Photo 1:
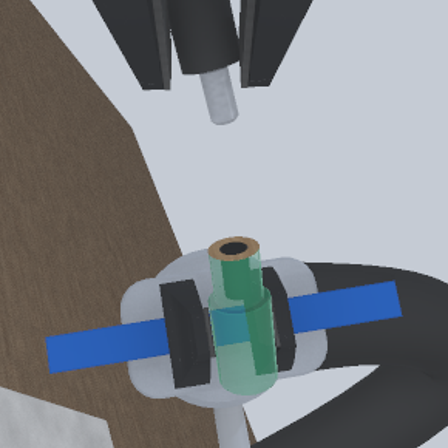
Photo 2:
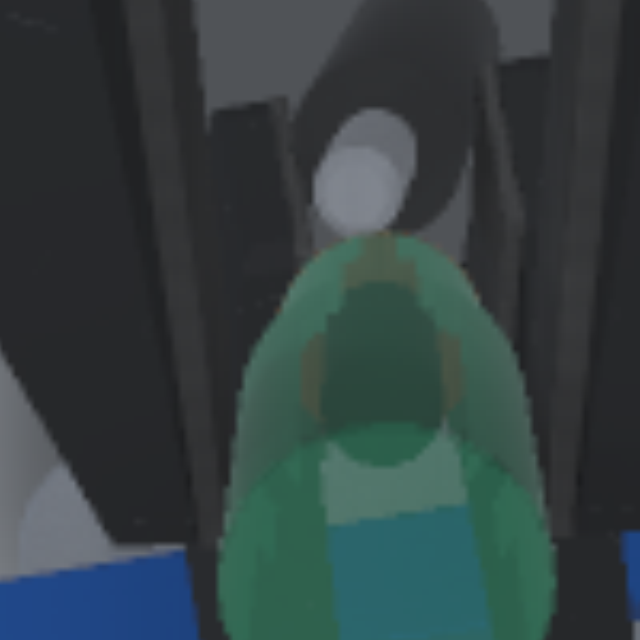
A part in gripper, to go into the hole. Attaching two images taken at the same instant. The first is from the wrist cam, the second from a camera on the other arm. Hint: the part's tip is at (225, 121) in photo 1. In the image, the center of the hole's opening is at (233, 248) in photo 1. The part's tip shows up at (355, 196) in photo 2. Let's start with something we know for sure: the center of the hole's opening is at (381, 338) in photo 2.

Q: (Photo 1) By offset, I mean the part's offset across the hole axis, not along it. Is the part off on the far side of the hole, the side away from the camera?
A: Yes
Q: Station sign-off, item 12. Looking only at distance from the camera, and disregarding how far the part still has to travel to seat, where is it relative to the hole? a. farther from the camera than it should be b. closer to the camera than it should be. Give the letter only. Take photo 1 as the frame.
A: a
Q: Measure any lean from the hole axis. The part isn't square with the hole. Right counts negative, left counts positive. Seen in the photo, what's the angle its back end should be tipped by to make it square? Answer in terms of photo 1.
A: -7°
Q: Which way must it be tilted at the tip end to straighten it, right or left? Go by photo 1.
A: left
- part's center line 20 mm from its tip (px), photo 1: (199, 15)
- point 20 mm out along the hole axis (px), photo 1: (223, 158)
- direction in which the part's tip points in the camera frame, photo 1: [0.26, 0.88, 0.41]
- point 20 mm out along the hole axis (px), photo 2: (378, 236)
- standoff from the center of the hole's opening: 27.0 mm
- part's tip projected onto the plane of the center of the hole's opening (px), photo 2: (354, 327)
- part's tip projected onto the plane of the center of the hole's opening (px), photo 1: (239, 246)
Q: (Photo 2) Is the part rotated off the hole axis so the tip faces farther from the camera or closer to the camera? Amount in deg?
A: farther, 1 degree
